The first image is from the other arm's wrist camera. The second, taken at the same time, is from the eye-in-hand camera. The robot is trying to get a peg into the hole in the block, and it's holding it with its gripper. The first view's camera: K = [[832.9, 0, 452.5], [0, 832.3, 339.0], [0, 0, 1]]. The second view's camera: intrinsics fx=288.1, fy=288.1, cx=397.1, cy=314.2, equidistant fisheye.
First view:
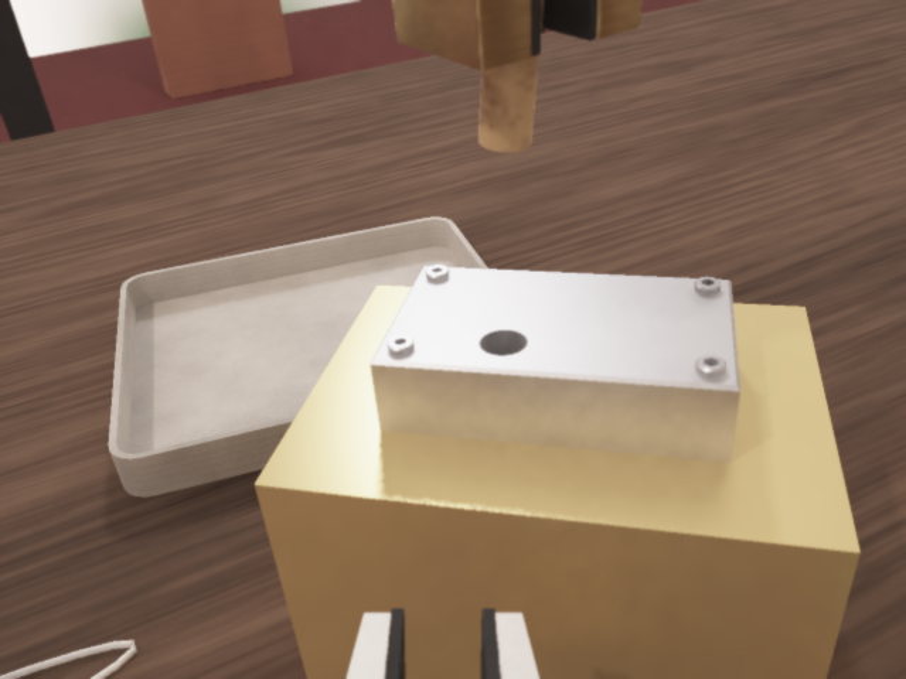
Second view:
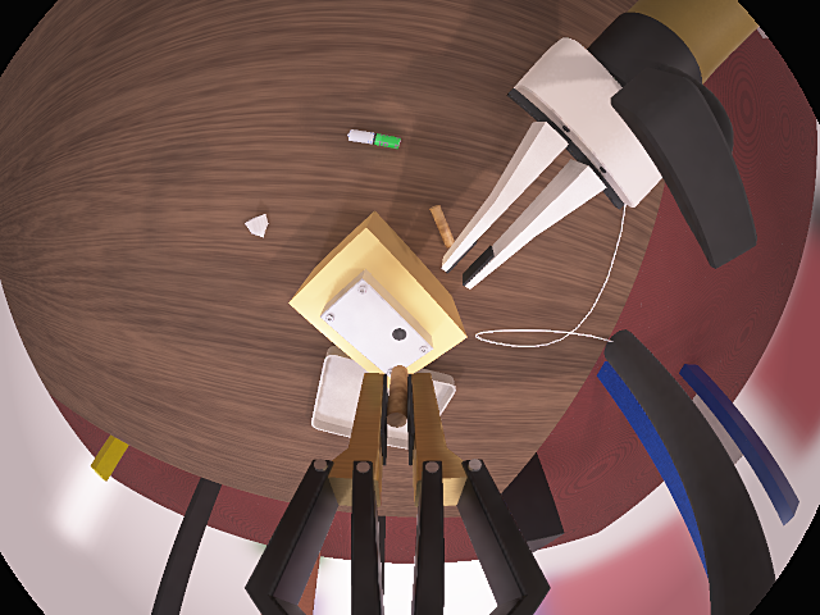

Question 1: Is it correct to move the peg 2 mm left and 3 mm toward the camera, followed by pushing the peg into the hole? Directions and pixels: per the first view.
Not yet. That move goes the wrong way. Tilt the peg's tail end 5.8° left and 3.6° away from the camera, pivoting on its tip. Shift the peg 2 mm left and 3 mm away from the camera. Then push it straight in.
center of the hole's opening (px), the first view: [503, 342]
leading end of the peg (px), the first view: [504, 141]
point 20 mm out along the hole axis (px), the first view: [499, 258]
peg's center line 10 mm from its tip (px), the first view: [508, 86]
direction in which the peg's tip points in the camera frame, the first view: [-0.03, 0.80, 0.59]
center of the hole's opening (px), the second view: [399, 334]
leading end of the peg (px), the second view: [399, 372]
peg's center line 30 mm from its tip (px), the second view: [397, 406]
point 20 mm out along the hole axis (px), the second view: [399, 351]
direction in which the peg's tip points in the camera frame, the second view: [0.04, -0.39, 0.92]
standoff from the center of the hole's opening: 45 mm
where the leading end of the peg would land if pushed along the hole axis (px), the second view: [399, 330]
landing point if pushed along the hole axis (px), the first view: [513, 349]
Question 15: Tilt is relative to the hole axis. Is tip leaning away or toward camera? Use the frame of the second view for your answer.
away
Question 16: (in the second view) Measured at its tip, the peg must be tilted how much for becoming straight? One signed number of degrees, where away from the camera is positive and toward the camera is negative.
-6.4°
